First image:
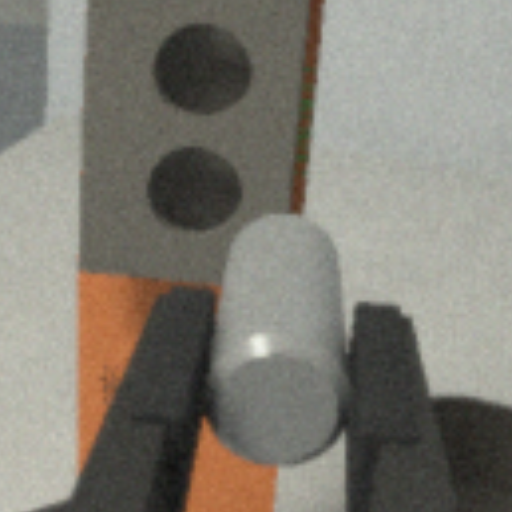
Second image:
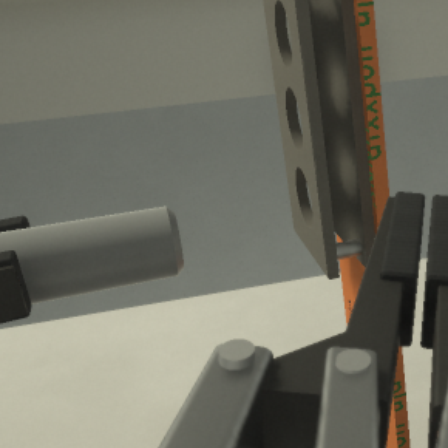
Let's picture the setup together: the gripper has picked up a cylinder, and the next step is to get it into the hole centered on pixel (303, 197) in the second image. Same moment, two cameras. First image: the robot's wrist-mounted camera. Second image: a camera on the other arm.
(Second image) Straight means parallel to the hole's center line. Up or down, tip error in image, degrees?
Down 2°

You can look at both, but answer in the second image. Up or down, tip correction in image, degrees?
Up 2°

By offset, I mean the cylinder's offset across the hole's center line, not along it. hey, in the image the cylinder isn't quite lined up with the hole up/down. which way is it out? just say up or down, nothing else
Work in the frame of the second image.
down

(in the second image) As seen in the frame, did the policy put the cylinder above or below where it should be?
Below

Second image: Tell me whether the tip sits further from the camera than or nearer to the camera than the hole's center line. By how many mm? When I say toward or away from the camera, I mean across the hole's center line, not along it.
17.8 mm nearer

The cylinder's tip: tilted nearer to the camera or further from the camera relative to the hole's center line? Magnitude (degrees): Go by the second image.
2° further

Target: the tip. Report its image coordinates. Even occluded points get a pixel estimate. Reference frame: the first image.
(283, 263)

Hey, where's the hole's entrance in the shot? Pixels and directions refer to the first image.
(194, 192)

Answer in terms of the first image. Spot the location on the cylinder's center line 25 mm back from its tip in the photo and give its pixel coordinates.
(280, 323)

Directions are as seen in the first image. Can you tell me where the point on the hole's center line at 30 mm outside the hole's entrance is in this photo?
(175, 248)

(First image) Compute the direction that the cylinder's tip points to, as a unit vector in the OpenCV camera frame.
[0.02, -0.36, 0.93]

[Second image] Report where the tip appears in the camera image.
(178, 239)

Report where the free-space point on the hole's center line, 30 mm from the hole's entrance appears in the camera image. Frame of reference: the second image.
(200, 218)

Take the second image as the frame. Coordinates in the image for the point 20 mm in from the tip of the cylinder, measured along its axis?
(93, 254)

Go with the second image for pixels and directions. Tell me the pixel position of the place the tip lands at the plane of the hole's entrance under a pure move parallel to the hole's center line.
(319, 210)

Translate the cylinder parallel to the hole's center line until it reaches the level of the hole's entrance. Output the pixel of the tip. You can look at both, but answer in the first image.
(289, 191)

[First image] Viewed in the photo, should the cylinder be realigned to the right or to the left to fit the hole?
Left

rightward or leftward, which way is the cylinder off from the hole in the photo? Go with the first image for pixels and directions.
rightward
